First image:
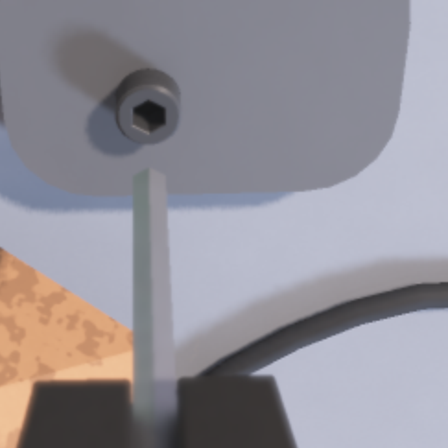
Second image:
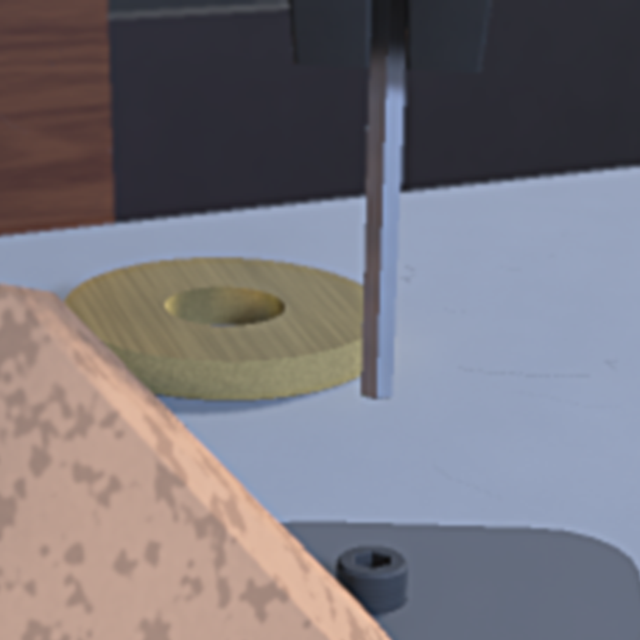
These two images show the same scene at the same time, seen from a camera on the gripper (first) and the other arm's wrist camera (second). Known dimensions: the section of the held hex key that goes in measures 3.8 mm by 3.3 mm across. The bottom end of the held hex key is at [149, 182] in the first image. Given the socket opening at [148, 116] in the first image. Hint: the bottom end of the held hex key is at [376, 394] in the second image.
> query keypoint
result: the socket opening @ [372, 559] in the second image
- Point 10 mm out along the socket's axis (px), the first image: [149, 159]
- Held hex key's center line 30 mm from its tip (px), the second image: [385, 105]
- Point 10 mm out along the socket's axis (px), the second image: [375, 474]
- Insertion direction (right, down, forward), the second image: [-0.05, 0.88, 0.48]
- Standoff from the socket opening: 18 mm
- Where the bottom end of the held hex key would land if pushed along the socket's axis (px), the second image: [371, 551]
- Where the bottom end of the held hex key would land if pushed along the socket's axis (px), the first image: [147, 101]
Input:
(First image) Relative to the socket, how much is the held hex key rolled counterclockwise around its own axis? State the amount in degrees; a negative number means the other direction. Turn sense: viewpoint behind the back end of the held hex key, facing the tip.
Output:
0
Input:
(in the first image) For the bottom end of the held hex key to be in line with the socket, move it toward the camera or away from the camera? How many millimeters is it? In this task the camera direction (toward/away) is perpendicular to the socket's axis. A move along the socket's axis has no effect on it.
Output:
Away, 2 mm
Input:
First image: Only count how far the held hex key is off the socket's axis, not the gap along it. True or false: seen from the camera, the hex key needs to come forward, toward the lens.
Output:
False
